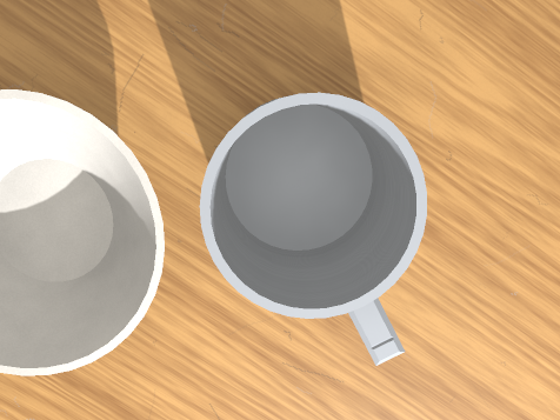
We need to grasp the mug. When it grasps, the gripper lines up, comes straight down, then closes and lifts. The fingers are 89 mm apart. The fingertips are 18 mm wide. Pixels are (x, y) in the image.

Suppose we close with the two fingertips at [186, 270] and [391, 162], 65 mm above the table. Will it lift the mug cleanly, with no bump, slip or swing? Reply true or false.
false
